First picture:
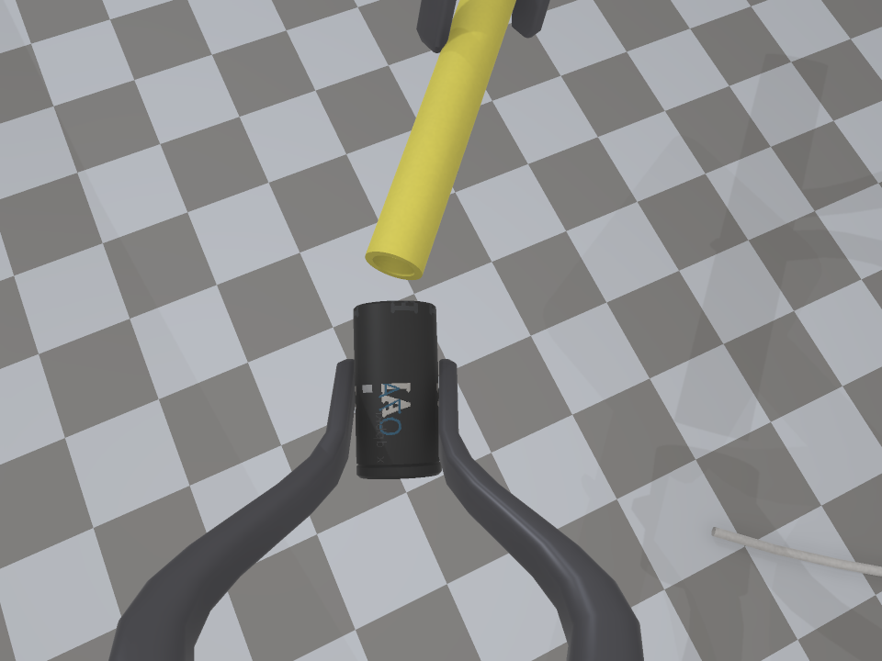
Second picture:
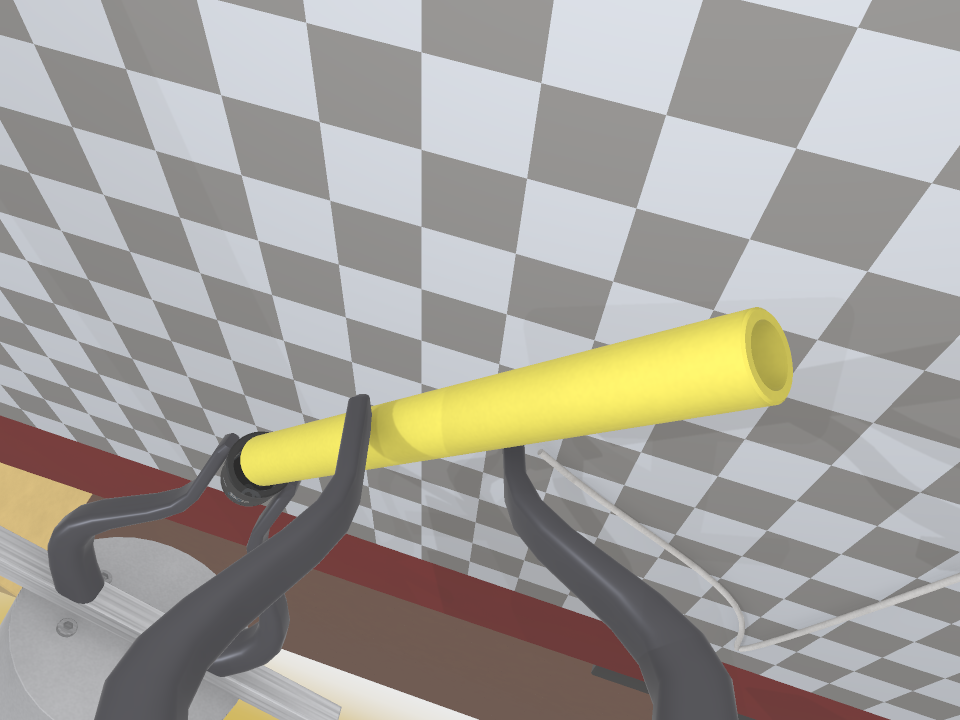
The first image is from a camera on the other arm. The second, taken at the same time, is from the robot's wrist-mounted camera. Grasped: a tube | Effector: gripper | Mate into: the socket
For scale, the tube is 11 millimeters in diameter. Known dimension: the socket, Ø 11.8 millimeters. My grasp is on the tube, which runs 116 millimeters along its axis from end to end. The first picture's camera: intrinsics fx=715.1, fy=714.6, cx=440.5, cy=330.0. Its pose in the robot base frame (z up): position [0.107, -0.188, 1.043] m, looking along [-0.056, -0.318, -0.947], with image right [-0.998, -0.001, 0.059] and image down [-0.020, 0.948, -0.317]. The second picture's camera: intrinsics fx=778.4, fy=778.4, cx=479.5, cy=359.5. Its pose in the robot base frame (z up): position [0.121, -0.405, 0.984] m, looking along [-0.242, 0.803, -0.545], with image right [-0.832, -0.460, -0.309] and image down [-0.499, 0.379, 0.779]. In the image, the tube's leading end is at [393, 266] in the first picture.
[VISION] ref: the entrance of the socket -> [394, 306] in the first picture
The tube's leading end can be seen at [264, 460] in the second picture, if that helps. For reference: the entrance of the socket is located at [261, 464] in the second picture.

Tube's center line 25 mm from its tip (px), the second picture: [325, 447]
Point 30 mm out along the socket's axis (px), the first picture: [390, 146]
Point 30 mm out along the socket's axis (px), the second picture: [275, 445]
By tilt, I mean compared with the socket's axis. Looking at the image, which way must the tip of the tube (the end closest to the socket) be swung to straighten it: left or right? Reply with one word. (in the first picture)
right
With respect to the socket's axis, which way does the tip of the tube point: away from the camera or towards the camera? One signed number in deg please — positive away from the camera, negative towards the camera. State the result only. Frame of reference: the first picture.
-10
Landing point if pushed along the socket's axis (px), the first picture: [394, 306]
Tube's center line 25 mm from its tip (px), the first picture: [434, 150]
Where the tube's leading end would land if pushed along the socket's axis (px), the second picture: [261, 464]
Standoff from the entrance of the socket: 7.4 mm
